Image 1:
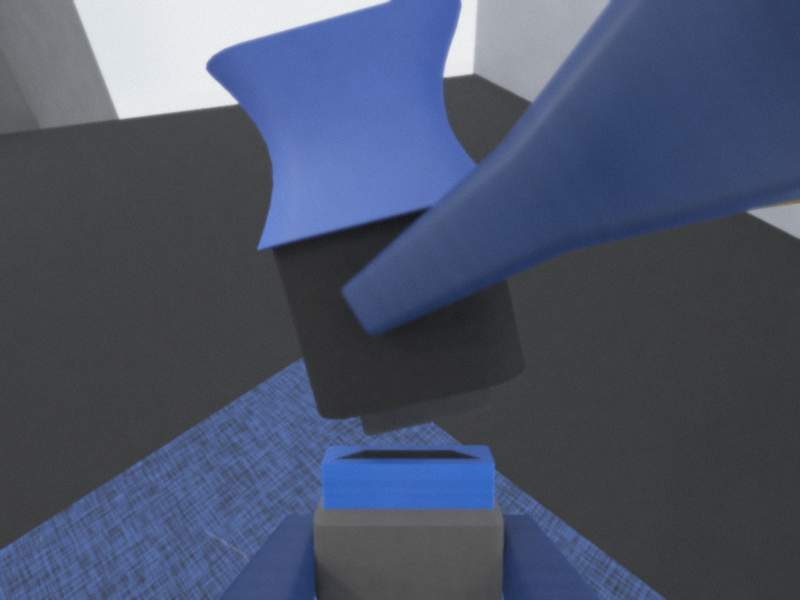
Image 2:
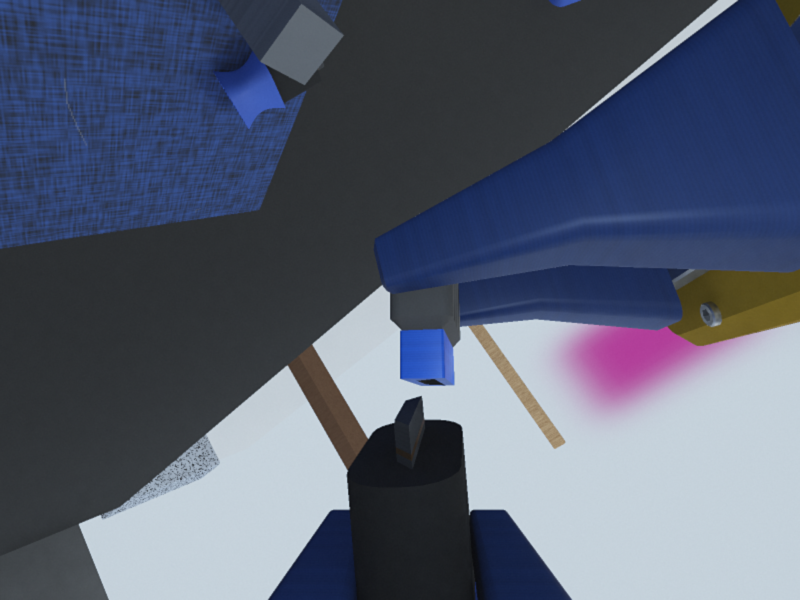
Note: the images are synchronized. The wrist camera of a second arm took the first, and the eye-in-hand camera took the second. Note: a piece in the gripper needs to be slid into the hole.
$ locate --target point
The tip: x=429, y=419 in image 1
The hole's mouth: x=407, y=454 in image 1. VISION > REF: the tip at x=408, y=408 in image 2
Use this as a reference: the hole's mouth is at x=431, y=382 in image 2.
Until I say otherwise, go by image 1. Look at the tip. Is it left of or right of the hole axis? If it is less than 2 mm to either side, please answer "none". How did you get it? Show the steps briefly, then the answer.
Tip at x=429, y=419, hole at x=407, y=454
Gap along the axis ≈ 4.5 mm
Pushed straight in, it lands at x=429, y=445
Its miss has a component of 21.3 px right
Scale that way ≈ 6.05 px/mm
Offset = 21.3 / 6.05 = 3.5 mm
Answer: right
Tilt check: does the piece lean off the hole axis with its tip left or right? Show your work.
Tip at x=429, y=419
50 mm back along its center line: x=354, y=117
If it were straight, that would be at x=428, y=111
The difference has a component of 73.5 px left
At about 6.44 px/mm, that's 73.5 / 6.44 = 11.4 mm
Its rear end leans asin(11.4 / 50) = 13° that way, so its tip points right
Answer: right
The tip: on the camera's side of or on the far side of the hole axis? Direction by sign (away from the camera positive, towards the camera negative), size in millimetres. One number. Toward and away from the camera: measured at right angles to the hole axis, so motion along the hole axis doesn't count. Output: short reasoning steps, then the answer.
Image 1: tip at x=429, y=419, hole at x=407, y=454
Image 2: tip at x=408, y=408, hole at x=431, y=382
Let g be the gap along the axis, d the offset away from image 1's camera, and s the offset to the right in image 1
s ≈ 3.5 mm
In image 1 it looks 5.6 mm out along the axis: 0.91 g + 0.41 d - 0.01 s = 5.6
In image 2 it looks -4.0 mm across the axis (right is positive): -1.0 d - 0.08 s = -4.0
Solving: g = 4.5 mm, d = 3.7 mm
Answer: 3.7
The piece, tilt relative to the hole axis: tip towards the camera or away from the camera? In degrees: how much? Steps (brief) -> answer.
If it were straight, the piece would be seen about 70° from end-on
It's seen about 68° from end-on
Its rear end leans 70 - 68 = 2° towards the camera, so its tip points away from the camera
Answer: 2 deg away
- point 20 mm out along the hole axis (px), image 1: x=406, y=332
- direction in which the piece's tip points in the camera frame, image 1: [0.24, 0.96, 0.14]
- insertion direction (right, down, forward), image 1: [0.01, 0.99, 0.11]
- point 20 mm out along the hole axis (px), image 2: x=433, y=503
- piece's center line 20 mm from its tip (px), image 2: x=417, y=526
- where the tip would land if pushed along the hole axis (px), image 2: x=407, y=382
